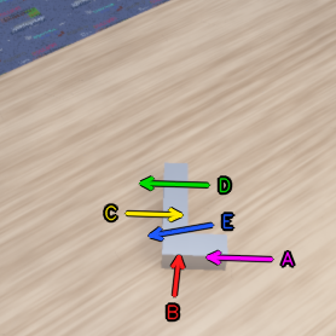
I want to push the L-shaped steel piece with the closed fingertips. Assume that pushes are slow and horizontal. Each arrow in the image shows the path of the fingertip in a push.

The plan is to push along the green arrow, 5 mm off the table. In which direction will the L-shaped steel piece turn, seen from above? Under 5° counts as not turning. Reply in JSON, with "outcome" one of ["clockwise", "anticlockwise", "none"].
{"outcome": "anticlockwise"}
